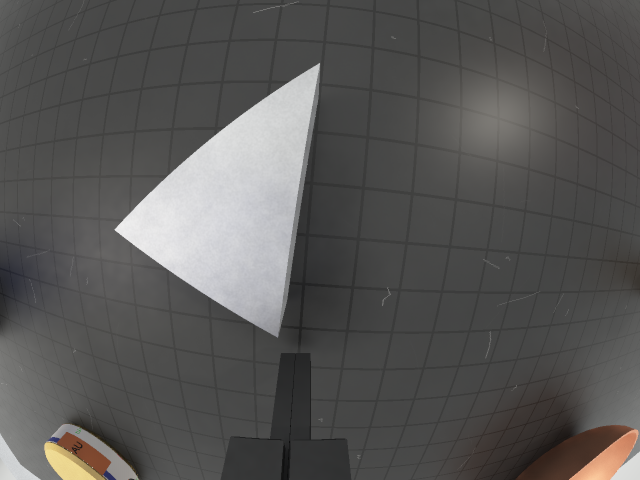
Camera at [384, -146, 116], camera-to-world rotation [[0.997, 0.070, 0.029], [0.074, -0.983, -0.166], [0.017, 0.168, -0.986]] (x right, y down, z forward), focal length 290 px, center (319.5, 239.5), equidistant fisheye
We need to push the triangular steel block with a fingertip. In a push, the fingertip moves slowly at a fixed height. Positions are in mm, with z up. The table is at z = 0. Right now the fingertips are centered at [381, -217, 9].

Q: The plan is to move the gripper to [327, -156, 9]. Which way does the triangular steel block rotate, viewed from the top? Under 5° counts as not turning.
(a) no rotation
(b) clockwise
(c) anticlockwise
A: b

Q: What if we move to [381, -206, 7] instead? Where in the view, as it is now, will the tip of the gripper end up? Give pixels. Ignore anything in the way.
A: [297, 337]
